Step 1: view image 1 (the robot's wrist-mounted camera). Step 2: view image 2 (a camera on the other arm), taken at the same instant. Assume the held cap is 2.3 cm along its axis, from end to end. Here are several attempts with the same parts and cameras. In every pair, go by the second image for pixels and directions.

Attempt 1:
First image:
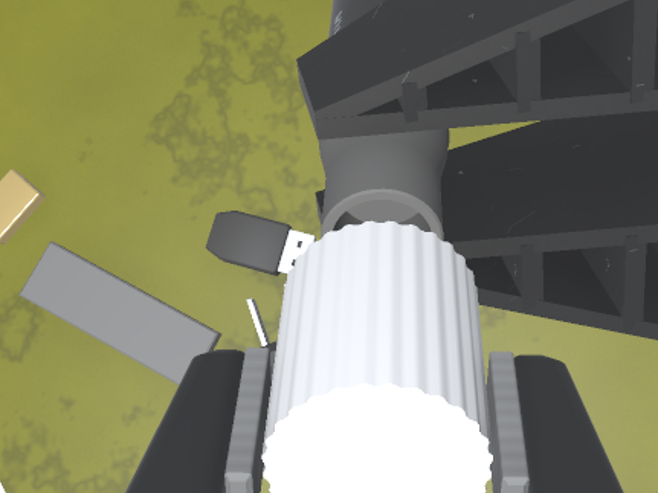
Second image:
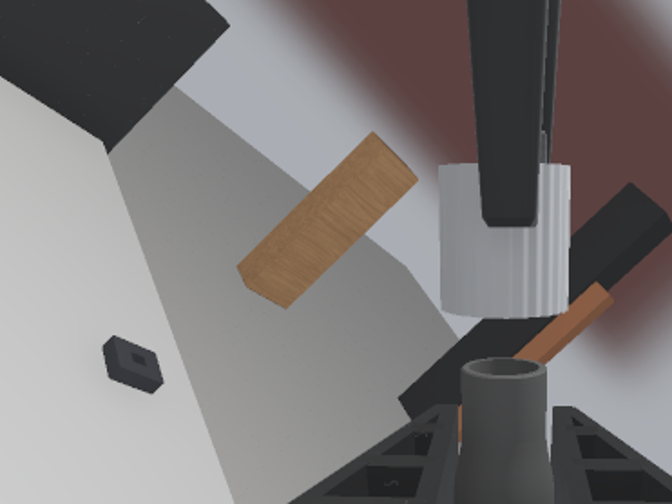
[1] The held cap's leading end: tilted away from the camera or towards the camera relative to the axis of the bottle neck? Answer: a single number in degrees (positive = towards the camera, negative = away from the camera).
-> 0
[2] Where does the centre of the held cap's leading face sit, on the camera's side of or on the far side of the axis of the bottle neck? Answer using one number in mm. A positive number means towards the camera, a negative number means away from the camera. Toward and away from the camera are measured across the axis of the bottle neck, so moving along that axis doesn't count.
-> 0
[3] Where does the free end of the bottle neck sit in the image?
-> (504, 366)

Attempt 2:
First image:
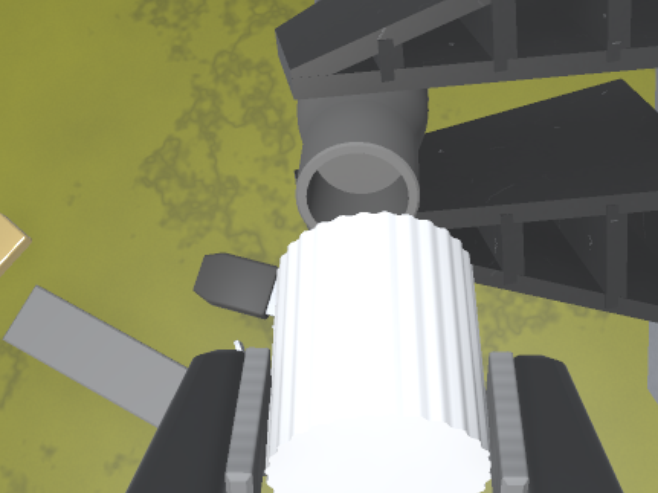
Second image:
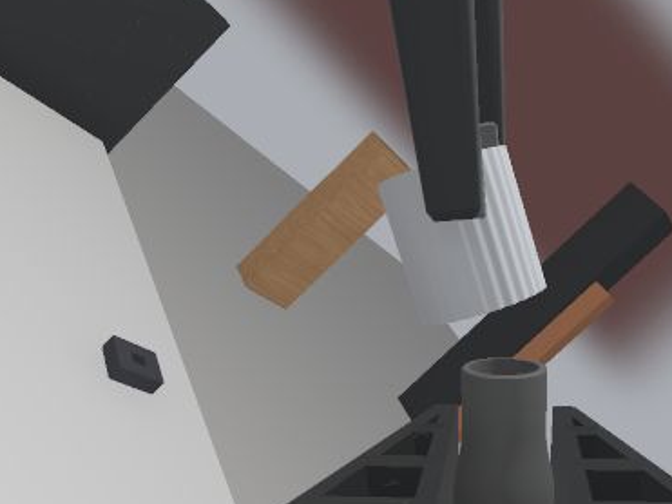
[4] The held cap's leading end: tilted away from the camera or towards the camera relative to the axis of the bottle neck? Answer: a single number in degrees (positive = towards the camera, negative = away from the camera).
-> 0
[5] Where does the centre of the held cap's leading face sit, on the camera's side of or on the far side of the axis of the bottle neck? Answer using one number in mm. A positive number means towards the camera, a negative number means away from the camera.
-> +2
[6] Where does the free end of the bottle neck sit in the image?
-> (504, 366)
